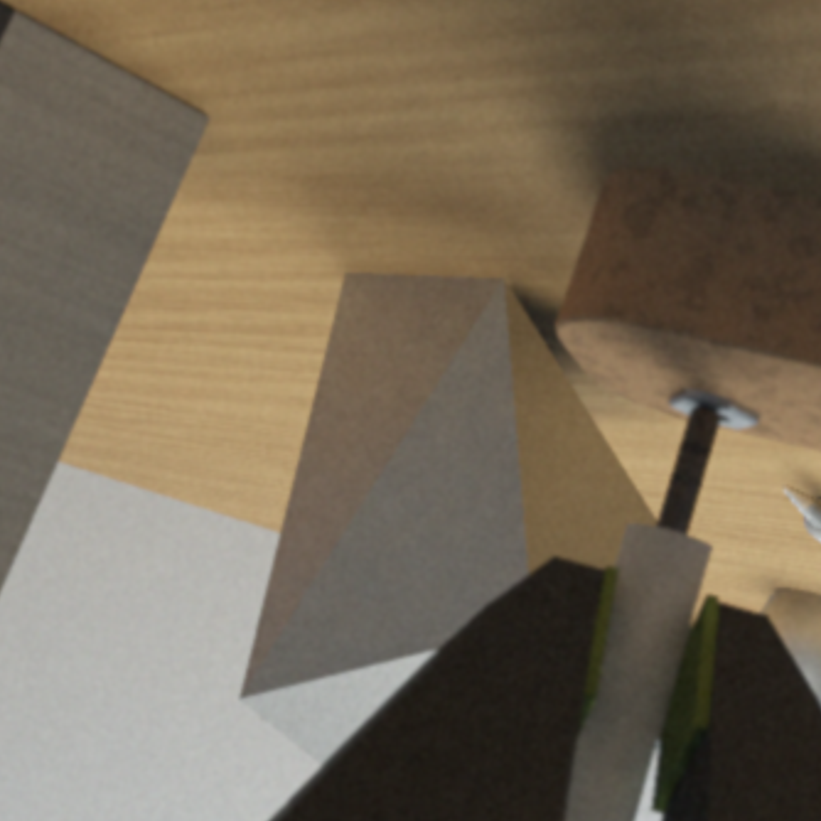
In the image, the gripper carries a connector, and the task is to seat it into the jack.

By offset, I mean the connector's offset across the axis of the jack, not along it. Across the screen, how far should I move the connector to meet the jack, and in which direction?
0.7 mm to the right

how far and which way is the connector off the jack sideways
0.7 mm left

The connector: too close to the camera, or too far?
Too close

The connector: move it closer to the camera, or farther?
Farther

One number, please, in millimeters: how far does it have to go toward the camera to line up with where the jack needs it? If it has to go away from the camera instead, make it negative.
-3.4 mm
